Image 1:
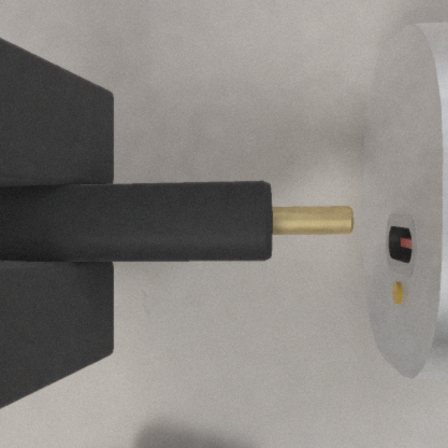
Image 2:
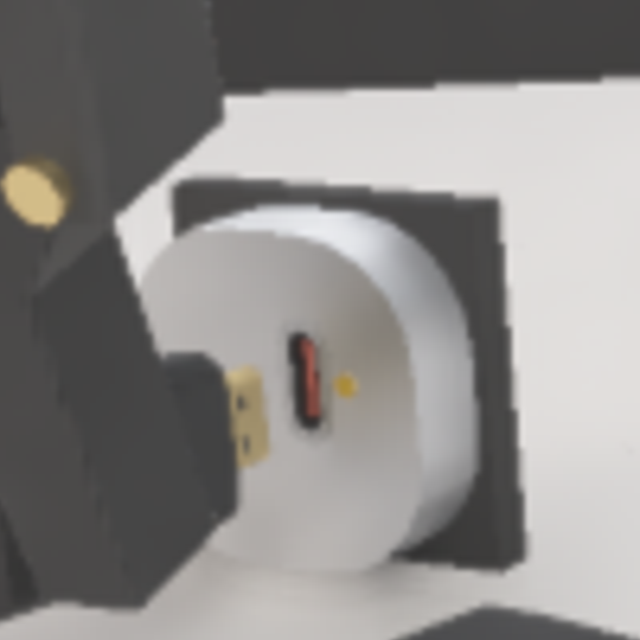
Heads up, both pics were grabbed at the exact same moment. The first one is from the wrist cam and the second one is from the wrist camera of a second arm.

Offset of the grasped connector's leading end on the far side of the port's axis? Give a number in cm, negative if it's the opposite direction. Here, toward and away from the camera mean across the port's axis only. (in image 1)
0.16
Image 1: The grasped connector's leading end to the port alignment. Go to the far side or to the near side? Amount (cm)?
Near side, 0.16 cm
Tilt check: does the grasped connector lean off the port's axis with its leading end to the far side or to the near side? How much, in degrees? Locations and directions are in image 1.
0°
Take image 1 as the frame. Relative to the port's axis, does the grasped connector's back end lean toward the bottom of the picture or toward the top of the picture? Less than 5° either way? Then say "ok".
ok
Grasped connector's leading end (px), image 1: [346, 220]
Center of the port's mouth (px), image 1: [400, 243]
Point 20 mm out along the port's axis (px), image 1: [170, 242]
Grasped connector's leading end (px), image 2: [256, 411]
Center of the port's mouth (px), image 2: [305, 381]
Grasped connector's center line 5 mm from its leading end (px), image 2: [218, 428]
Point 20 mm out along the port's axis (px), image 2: [149, 447]
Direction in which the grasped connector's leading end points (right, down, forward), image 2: [0.45, -0.25, 0.85]
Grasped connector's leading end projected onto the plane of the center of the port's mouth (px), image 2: [287, 398]
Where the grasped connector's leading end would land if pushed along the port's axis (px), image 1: [395, 220]
